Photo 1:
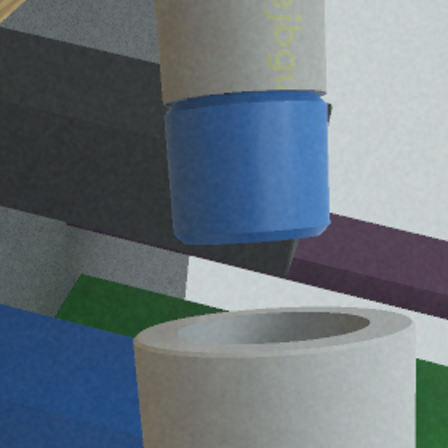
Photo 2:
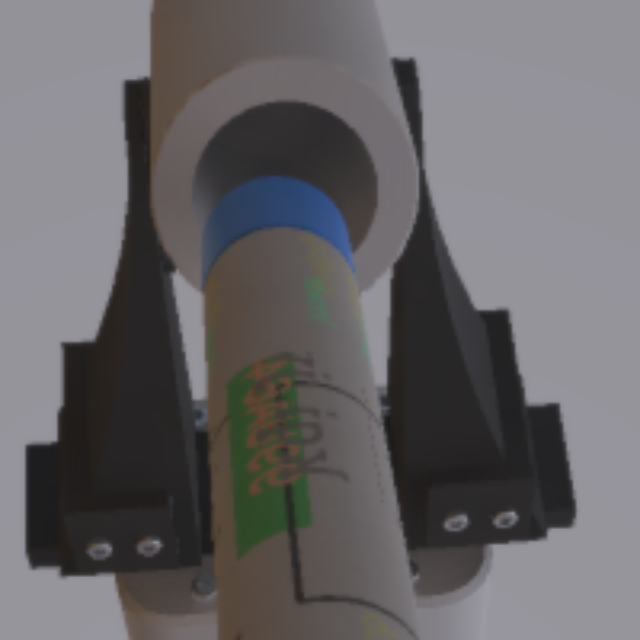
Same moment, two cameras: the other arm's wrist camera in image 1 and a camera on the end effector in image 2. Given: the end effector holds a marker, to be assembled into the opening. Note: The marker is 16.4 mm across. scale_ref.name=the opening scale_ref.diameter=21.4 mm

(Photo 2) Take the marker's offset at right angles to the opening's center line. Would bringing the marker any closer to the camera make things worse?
No
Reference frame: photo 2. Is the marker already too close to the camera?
No
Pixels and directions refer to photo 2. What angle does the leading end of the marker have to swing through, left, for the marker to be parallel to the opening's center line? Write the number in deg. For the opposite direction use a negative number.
0
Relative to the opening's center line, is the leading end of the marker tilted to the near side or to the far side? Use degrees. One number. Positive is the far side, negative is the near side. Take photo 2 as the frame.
0
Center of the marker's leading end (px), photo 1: (252, 238)
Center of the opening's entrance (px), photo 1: (272, 326)
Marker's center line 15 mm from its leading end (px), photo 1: (243, 82)
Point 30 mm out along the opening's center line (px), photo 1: (258, 23)
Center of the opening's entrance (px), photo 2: (285, 196)
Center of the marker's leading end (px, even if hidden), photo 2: (274, 246)
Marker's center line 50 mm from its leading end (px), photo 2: (302, 494)
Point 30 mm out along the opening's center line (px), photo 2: (301, 321)
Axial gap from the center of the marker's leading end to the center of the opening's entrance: 10 mm
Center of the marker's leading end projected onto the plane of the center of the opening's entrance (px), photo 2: (270, 208)
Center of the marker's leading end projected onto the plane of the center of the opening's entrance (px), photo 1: (256, 329)
